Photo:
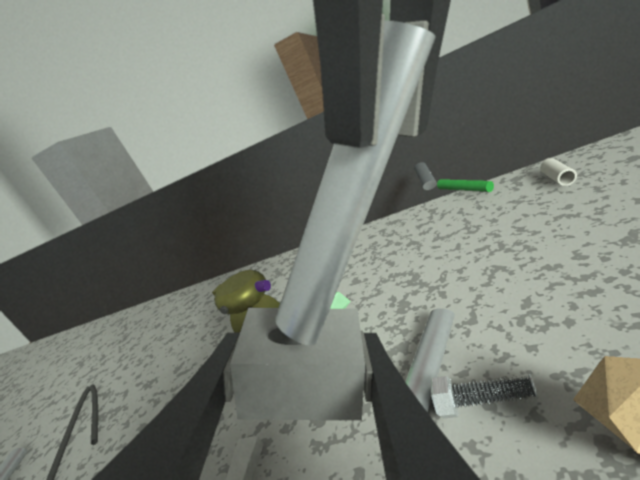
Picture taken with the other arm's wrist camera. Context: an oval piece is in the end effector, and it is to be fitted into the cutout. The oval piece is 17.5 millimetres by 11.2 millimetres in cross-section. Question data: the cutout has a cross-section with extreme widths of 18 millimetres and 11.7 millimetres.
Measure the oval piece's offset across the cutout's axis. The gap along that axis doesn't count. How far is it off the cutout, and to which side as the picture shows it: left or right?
1.5 mm to the right

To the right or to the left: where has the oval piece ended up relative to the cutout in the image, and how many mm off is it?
To the right, 1.5 mm

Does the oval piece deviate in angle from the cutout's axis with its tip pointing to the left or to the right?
left

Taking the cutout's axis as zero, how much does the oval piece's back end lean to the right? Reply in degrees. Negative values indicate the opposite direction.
19

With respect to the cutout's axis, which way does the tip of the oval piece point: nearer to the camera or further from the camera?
nearer

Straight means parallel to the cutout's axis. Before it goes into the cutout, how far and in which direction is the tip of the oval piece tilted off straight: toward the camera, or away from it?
4° toward the camera

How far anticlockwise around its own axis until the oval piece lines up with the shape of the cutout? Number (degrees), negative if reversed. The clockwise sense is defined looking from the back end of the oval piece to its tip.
43

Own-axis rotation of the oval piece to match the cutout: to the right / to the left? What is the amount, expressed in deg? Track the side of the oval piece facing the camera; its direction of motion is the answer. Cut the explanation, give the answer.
right, 43 degrees

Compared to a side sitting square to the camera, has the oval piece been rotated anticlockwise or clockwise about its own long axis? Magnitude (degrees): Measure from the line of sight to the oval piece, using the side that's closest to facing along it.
clockwise, 36 degrees

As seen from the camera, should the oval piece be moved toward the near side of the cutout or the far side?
far

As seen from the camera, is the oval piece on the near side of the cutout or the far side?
near
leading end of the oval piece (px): (296, 329)
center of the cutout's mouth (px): (291, 333)
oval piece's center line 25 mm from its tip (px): (320, 261)
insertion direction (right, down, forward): [0.00, 0.91, 0.41]
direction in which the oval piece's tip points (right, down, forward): [-0.32, 0.90, 0.29]
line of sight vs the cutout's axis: 52 degrees
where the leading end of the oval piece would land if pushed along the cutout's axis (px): (297, 359)
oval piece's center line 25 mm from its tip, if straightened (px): (293, 261)
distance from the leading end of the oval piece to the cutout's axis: 14.0 mm
